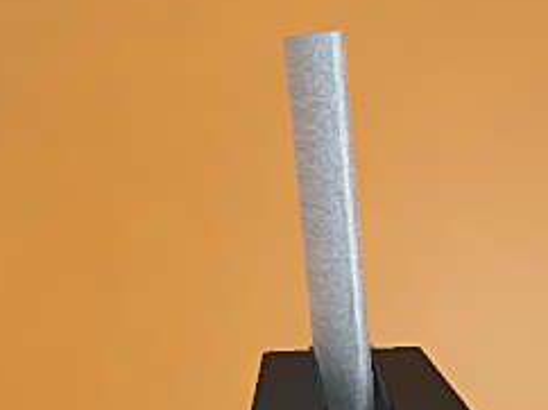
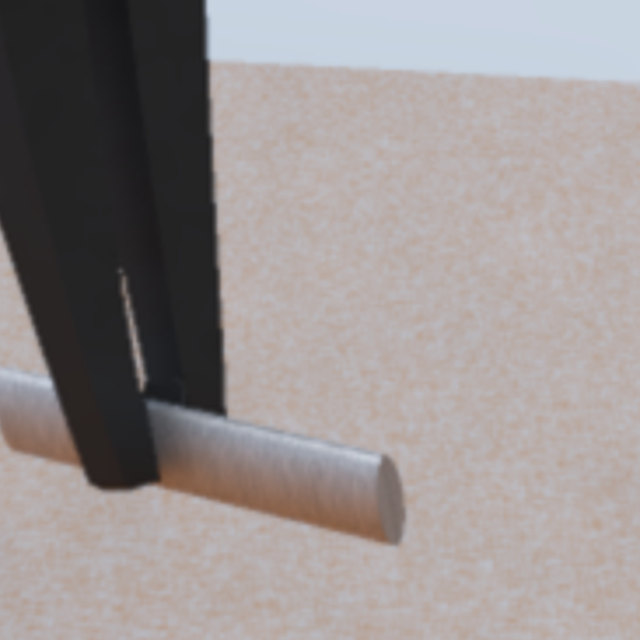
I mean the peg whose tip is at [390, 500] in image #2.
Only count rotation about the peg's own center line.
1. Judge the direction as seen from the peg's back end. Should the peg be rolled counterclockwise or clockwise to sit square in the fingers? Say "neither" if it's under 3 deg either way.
Counterclockwise
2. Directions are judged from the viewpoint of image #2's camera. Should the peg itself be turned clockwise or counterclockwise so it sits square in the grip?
Clockwise
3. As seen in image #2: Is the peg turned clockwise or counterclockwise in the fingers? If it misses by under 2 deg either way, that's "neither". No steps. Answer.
Counterclockwise
